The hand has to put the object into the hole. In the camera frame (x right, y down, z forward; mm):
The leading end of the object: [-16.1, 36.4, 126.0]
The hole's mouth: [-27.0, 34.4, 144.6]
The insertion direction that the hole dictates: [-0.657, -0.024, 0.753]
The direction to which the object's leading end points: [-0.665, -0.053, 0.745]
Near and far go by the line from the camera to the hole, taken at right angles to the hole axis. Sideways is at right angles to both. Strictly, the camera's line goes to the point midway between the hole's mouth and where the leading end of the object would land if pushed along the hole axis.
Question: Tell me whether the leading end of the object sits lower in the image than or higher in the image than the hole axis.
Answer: lower
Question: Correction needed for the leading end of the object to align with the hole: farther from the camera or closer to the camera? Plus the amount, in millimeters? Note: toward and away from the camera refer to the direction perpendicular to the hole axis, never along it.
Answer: farther, 2.8 mm
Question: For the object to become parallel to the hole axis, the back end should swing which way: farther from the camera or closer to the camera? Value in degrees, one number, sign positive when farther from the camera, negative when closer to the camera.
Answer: -1.3
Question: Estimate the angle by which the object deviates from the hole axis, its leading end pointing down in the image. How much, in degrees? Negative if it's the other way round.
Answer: -1.2
